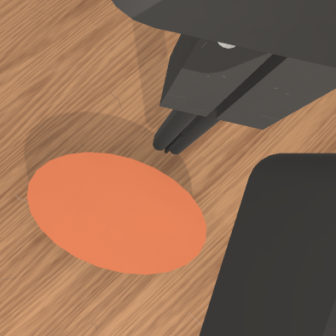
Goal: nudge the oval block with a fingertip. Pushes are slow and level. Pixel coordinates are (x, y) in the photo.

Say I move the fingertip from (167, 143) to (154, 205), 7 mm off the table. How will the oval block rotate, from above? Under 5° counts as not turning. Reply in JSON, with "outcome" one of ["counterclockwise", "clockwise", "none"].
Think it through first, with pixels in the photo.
In the photo, it goes mostly down.
The center of mass is at (114, 212).
The push's line passes right of the center of mass.
Pushing down, right of the center of mass, turns it clockwise.
Answer: {"outcome": "clockwise"}
